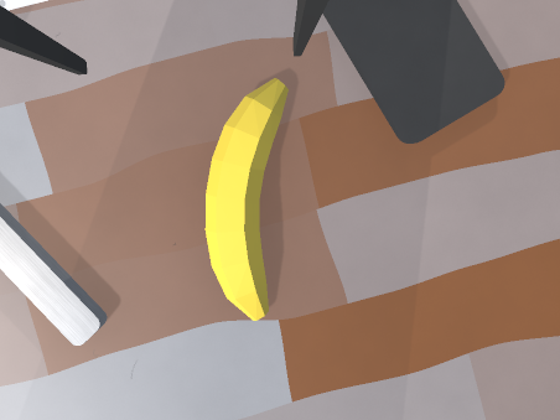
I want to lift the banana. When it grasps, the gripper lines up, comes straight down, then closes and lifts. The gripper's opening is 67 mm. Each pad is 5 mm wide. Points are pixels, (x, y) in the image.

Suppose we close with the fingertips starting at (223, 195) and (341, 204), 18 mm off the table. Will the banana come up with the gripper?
No
